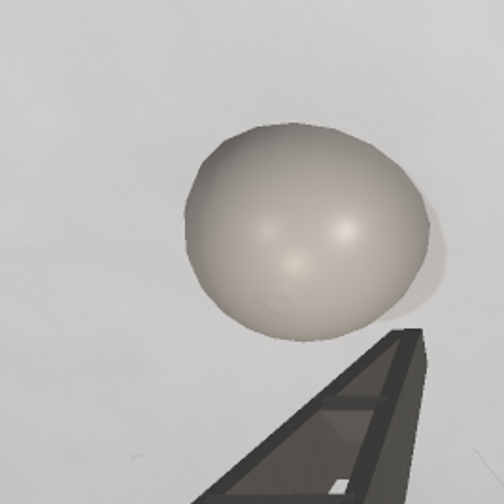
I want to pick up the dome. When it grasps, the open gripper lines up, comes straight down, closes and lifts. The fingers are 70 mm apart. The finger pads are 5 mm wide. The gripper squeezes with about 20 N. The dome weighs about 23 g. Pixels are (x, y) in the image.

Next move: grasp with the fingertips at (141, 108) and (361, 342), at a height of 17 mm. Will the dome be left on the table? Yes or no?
Yes
